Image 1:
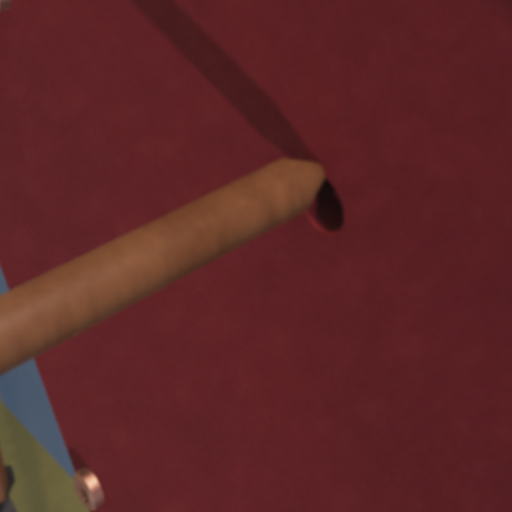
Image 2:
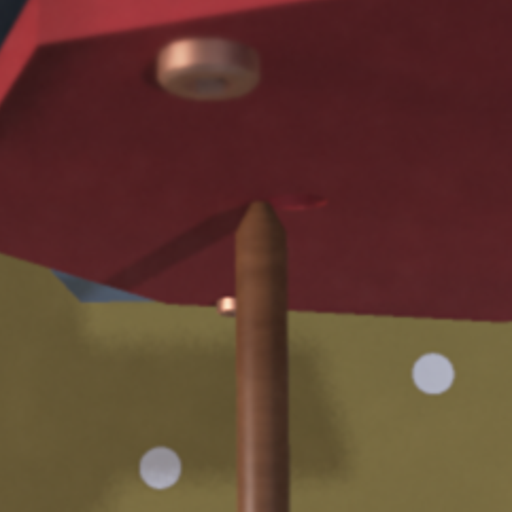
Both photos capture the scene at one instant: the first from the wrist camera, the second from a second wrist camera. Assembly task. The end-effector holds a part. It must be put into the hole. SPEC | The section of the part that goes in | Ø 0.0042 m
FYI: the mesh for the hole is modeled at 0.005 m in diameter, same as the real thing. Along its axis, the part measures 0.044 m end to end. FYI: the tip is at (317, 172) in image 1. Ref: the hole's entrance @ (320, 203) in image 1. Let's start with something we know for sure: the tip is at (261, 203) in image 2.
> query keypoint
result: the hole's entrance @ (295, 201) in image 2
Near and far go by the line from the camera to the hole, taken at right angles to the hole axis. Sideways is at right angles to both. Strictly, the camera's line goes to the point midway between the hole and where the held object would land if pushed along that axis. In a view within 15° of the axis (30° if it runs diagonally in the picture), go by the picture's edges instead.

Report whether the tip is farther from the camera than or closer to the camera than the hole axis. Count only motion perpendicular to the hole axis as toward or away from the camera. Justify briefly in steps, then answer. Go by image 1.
Image 1: tip at (317, 172), hole at (320, 203)
Image 2: tip at (261, 203), hole at (295, 201)
Let g be the gap along the axis, d the offset away from image 1's camera, and s the offset downward in image 1
s ≈ -2.2 mm
In image 1 it looks -0.9 mm out along the axis: 0.84 g + 0.54 d + 0.01 s = -0.9
In image 2 it looks -2.8 mm across the axis (right is positive): 0.6 d + 0.8 s = -2.8
Solving: g = 0.1 mm, d = -1.7 mm
So: Closer

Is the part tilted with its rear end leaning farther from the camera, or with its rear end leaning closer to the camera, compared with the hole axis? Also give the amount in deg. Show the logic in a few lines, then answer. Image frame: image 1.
If it were straight, the part would be seen about 56° from end-on
It's seen about 56° from end-on
Its rear end leans 56 - 56 = 0°
So: 0 degrees

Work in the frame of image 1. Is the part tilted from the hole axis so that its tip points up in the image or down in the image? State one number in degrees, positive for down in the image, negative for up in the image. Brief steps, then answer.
Tip at (317, 172)
20 mm back along its center line: (77, 295)
If it were straight, that would be at (77, 295)
The difference has a component of 0.0 px up in the image
At about 16.15 px/mm, that's 0.0 / 16.15 = 0.0 mm
Its rear end leans asin(0.0 / 20) = 0° that way
So: 0
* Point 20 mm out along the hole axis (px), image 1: (85, 330)
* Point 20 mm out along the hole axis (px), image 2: (297, 444)
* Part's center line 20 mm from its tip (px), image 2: (263, 446)
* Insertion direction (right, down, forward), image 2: [-0.01, -0.99, 0.14]
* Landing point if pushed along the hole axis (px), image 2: (261, 202)
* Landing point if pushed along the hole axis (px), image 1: (319, 171)
